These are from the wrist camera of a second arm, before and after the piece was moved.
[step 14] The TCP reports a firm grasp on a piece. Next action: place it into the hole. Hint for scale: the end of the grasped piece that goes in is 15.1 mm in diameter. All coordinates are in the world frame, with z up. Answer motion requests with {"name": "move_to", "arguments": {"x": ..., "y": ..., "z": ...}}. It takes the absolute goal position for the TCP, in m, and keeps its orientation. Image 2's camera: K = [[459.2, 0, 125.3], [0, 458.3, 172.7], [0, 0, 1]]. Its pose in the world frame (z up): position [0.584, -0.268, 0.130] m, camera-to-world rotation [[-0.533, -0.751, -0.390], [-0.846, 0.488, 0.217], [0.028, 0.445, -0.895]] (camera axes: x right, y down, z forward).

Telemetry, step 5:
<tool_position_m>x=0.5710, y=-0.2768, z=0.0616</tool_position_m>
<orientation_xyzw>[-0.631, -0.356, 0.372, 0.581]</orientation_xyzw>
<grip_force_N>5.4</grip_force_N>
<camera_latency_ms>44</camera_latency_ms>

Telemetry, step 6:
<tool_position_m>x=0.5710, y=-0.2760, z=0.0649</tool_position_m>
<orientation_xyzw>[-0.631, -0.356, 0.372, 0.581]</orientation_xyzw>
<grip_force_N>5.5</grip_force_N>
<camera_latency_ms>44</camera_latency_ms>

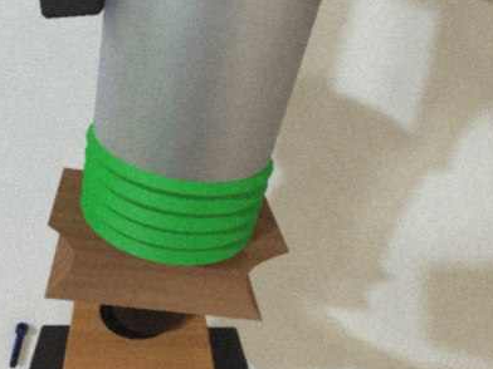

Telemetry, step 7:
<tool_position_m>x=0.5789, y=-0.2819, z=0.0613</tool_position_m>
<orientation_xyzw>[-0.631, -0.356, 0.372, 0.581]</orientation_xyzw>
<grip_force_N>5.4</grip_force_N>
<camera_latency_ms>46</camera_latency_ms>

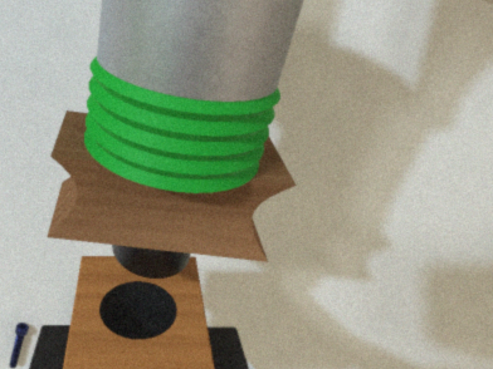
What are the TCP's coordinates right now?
x=0.5789, y=-0.2819, z=0.0613
